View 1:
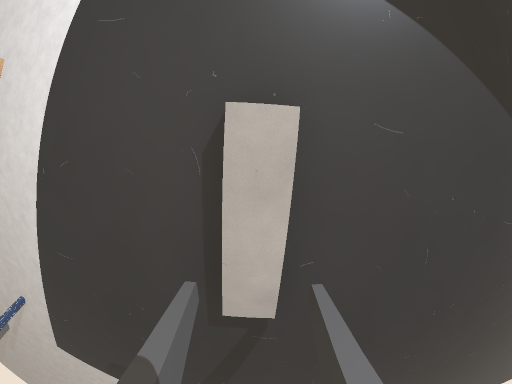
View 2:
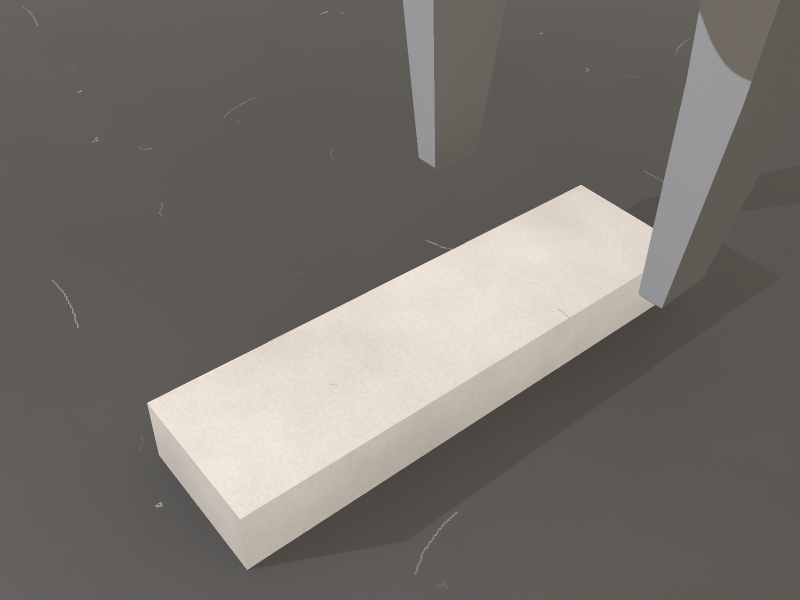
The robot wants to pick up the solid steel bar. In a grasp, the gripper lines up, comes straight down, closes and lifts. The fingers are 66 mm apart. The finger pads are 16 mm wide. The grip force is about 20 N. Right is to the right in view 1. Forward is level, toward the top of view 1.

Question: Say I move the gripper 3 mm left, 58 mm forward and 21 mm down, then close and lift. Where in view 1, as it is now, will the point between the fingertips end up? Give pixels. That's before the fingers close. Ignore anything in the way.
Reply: (248, 187)

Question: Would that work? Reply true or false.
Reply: true

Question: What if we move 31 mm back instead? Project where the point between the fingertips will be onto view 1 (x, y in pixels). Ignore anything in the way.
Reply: (253, 327)
